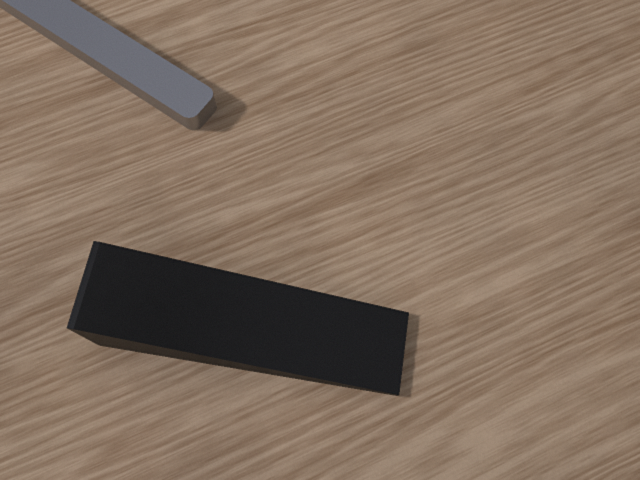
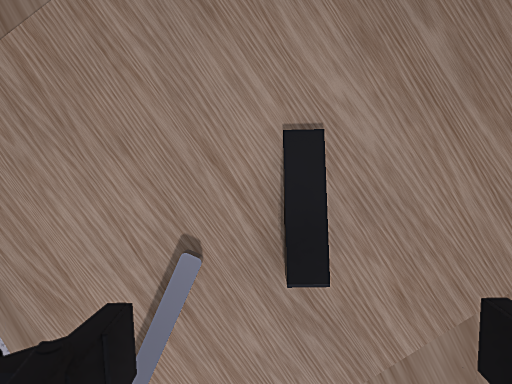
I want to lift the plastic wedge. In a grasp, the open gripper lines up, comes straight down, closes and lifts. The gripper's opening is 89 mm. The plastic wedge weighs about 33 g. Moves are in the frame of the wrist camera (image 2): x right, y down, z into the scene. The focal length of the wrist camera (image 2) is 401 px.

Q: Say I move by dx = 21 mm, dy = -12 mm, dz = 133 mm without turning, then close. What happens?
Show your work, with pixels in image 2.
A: Open fingertips: [238, 235] and [389, 233]
Their height above the table: 27 mm
Way in: clear.
Between the pads: nothing. They close 6 mm short of it.
Answer: The fingers miss it, and close on air.

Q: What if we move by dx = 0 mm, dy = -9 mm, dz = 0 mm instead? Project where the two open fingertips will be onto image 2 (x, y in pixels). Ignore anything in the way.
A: [135, 304] and [478, 299]
